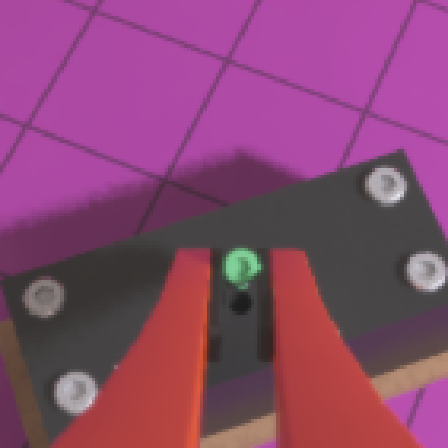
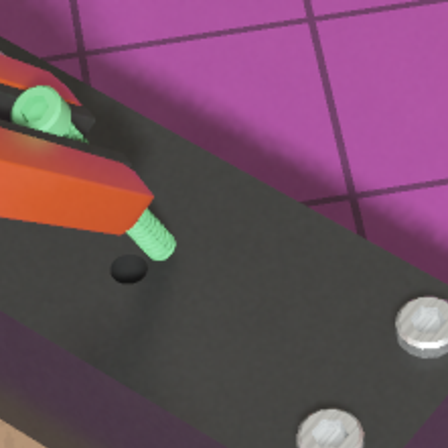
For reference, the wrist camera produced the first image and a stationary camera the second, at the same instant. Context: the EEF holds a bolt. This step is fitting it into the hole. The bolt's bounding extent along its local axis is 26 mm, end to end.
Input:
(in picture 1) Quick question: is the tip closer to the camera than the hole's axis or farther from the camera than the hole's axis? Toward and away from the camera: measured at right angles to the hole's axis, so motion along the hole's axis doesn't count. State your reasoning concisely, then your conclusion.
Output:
Picture 1: tip at (240, 278), hole at (240, 303)
Picture 2: tip at (161, 247), hole at (128, 269)
Let g be the gap along the axis, d the offset away from picture 1's camera, and s the offset to the right in picture 1
s ≈ -0.1 mm
In picture 1 it looks 3.6 mm out along the axis: 0.39 g + 0.92 d = 3.6
In picture 2 it looks 1.5 mm out along the axis: 0.63 g + 0.29 d - 0.72 s = 1.5
Solving: g = 0.6 mm, d = 3.7 mm
Final answer: Farther

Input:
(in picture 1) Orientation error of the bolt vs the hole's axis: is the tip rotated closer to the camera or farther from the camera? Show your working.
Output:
If it were straight, the bolt would be seen about 24° from end-on
It's seen about 3° from end-on
Its top leans 24 - 3 = 21° closer to the camera, so its tip points farther from the camera
Final answer: Farther
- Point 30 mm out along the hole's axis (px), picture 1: (242, 211)
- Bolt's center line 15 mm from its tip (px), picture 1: (240, 272)
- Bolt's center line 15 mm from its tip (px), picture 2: (93, 172)
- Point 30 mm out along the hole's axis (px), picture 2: (86, 40)
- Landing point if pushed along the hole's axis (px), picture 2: (162, 251)
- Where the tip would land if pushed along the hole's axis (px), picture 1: (240, 279)

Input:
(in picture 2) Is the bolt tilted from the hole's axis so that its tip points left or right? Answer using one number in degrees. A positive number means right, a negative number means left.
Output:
19

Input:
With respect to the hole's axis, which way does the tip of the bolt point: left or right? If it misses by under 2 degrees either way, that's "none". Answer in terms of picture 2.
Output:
Right
